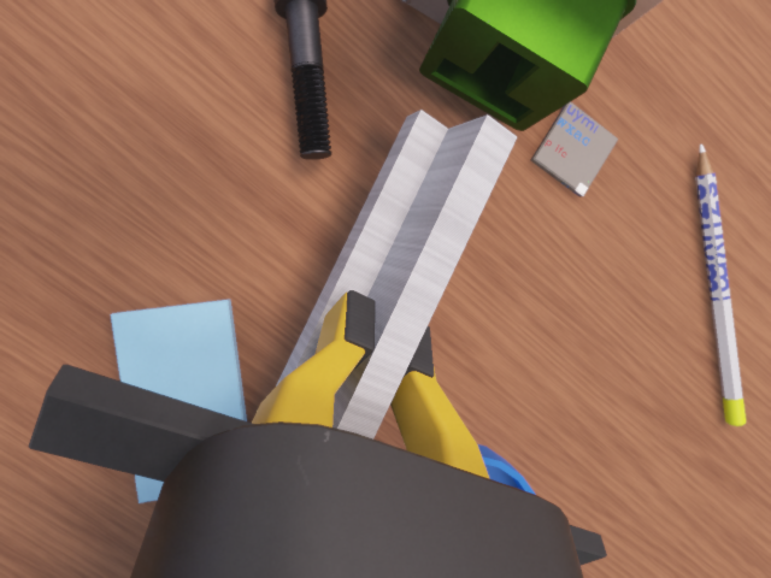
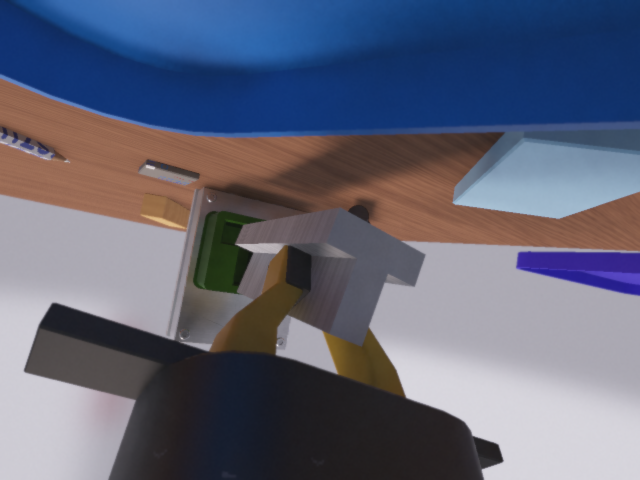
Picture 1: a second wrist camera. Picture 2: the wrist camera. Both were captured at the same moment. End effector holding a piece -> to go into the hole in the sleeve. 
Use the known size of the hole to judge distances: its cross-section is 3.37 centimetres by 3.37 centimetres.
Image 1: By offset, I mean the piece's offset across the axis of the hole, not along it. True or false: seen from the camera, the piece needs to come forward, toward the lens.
False

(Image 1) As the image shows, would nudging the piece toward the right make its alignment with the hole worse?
Yes

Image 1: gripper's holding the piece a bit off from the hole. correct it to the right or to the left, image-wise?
to the left

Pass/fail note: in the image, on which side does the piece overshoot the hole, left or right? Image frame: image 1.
Right

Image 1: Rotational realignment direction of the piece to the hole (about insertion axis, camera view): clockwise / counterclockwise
counterclockwise

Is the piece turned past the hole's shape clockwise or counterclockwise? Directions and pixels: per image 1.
clockwise

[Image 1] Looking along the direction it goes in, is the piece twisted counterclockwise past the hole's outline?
No.
